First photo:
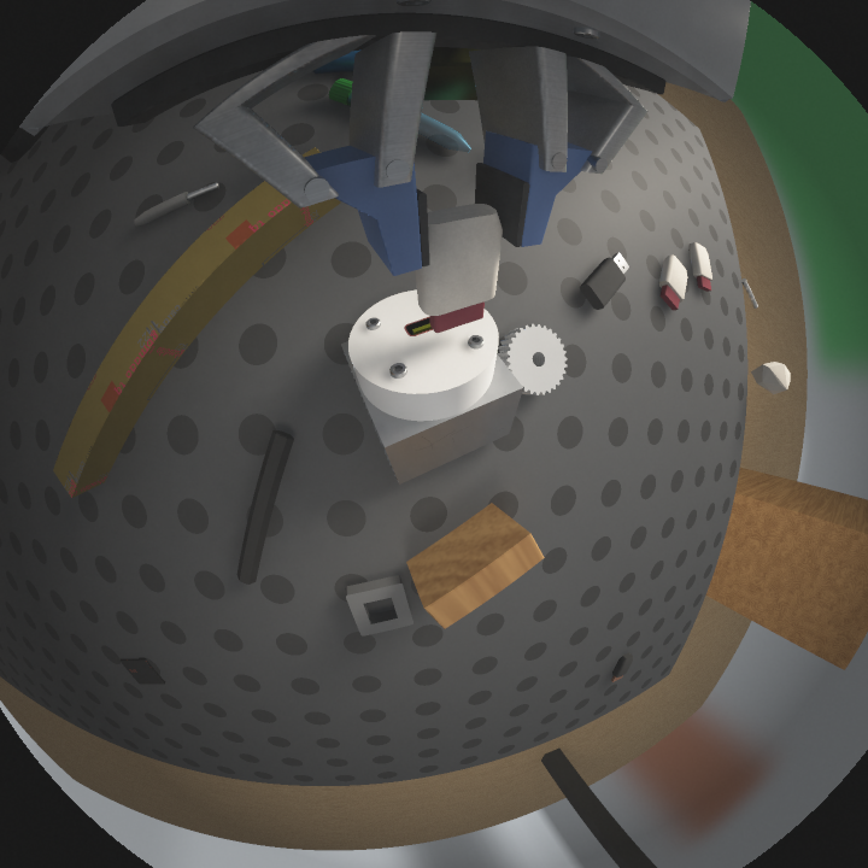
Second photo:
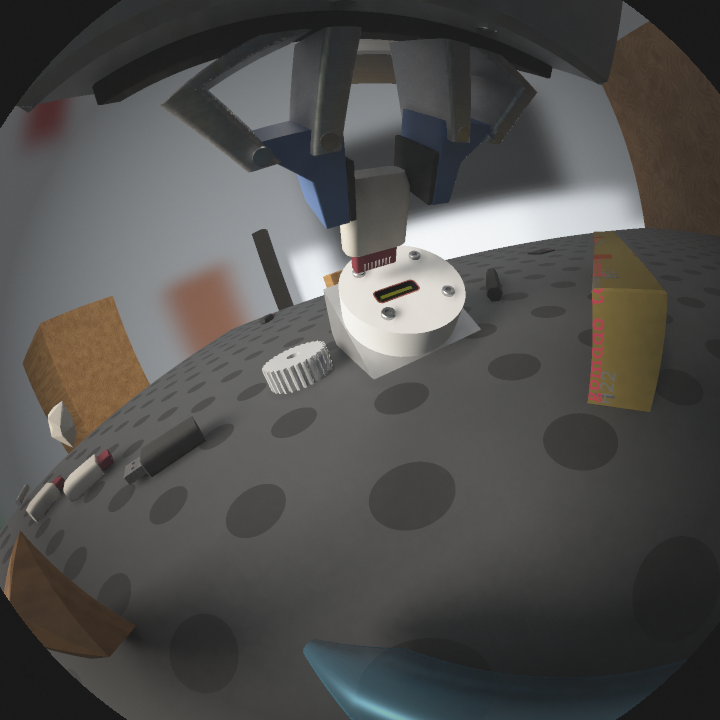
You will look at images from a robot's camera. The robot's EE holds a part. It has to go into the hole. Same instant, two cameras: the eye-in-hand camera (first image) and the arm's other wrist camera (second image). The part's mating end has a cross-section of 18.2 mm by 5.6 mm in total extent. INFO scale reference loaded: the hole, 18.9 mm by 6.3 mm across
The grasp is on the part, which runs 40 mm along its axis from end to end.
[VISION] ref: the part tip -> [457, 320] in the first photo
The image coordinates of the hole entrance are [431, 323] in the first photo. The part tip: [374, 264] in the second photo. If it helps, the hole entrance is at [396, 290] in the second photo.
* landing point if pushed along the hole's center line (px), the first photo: [456, 337]
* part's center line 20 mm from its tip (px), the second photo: [374, 222]
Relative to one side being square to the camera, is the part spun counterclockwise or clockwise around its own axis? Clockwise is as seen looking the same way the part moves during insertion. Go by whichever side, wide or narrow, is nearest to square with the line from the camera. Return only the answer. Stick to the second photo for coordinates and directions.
counterclockwise
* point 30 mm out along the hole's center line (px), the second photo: [402, 229]
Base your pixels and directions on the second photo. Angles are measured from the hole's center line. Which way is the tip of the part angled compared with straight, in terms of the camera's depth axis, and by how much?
Toward the camera, 2°
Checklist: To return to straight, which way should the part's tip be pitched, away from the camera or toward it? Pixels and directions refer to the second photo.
The tip should be pitched 2° away from the camera.
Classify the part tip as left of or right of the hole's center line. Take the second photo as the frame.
left
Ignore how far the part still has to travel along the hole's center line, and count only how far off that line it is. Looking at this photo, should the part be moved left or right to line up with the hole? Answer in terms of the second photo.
It should be moved right.
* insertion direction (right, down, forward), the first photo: [0.00, 0.49, 0.87]
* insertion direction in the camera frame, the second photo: [0.00, 0.51, 0.86]
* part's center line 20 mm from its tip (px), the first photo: [458, 272]
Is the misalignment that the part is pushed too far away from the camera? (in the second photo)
Yes
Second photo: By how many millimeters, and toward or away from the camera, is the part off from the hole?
7.1 mm away from the camera.
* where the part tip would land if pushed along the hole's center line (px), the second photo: [374, 278]
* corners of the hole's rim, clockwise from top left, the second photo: [372, 293], [412, 279], [420, 288], [380, 303]
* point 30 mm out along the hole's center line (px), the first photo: [427, 253]
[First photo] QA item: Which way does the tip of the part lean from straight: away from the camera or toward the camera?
The tip leans 2° away from the camera.
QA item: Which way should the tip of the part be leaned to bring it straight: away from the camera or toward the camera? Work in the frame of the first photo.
The tip should be leaned 2° toward the camera.
